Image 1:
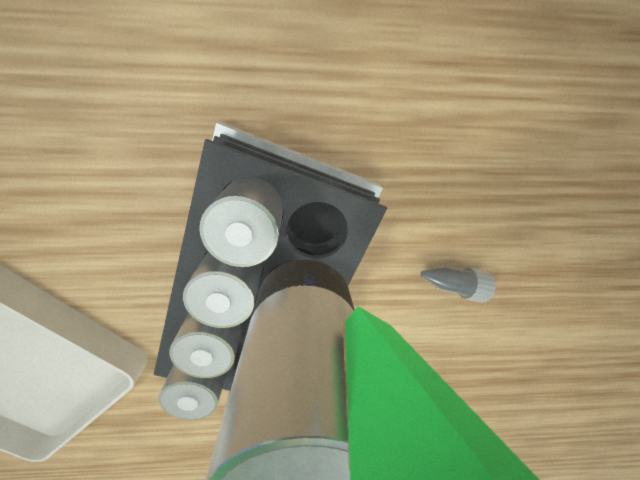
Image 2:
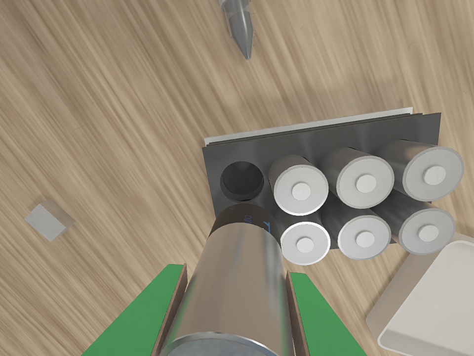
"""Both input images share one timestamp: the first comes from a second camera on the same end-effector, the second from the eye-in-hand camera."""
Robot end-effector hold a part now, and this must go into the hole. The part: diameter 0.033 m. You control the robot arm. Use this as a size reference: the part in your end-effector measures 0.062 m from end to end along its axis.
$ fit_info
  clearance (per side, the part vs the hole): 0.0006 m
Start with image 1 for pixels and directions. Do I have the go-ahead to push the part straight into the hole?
No. Tilt the part's back end 4° farther from the camera, pivoting on its leading end. Move the part 7.6 mm right. Then push it straight in.
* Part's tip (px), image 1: (304, 301)
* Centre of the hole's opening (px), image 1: (317, 231)
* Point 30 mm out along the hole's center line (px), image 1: (320, 257)
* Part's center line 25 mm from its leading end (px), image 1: (304, 350)
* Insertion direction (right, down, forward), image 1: [-0.06, -0.42, 0.90]
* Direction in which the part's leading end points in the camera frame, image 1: [-0.05, -0.35, 0.93]
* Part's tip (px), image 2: (245, 232)
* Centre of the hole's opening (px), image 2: (241, 182)
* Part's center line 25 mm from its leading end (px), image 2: (240, 269)
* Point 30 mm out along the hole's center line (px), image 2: (240, 197)
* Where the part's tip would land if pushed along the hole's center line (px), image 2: (247, 190)
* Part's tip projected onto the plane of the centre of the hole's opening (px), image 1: (303, 232)
